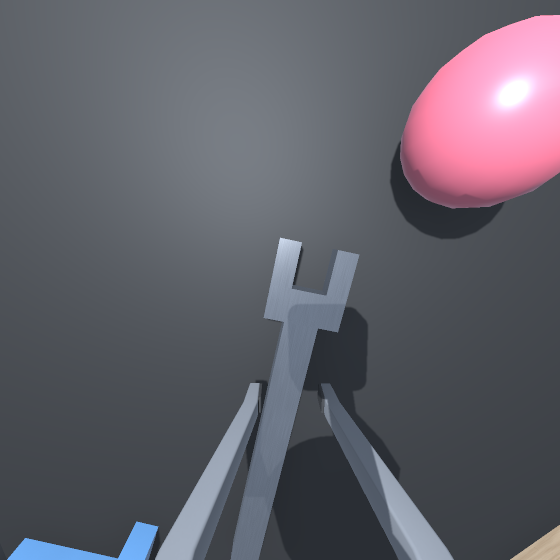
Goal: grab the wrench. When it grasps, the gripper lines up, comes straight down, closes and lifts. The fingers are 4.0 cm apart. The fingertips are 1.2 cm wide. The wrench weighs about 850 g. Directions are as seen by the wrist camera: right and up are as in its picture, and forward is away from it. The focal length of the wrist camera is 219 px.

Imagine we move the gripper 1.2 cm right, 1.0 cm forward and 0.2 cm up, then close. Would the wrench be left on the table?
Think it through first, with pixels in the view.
Open fingertips: (278, 380) and (330, 380)
Their height above the table: 0.5 cm
Way in: a finger hits the wrench at (278, 381).
Answer: Yes

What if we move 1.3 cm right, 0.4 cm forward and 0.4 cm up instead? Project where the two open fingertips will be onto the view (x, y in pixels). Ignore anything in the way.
(280, 382) and (334, 382)
